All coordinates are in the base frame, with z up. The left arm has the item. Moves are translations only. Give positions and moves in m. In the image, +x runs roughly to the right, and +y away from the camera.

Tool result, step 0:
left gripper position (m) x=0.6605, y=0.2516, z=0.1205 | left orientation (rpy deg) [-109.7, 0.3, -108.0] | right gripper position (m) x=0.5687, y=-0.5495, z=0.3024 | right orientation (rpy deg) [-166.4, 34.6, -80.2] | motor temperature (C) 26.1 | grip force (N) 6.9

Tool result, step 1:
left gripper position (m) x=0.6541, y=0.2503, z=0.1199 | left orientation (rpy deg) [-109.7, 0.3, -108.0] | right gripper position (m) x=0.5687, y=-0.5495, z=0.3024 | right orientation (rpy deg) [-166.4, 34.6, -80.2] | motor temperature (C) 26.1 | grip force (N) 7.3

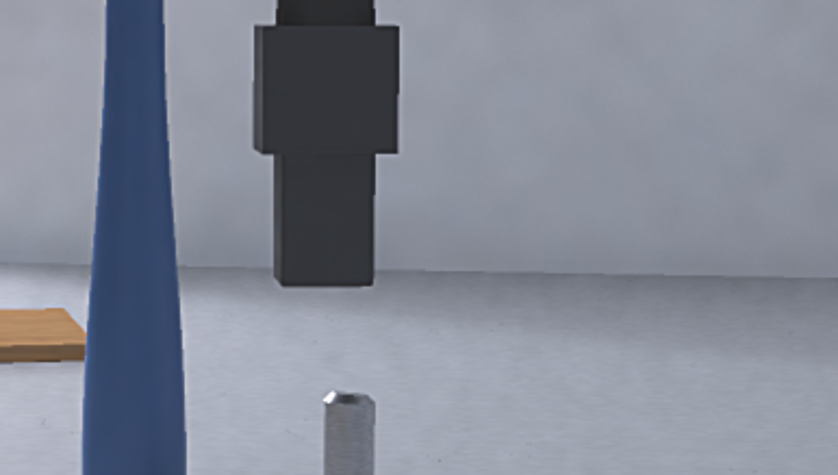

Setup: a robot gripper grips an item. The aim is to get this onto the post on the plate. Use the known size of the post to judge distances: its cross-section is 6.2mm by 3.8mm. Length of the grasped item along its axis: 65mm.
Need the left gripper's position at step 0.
x=0.6605, y=0.2516, z=0.1205
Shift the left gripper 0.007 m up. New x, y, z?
x=0.6541, y=0.2503, z=0.1269
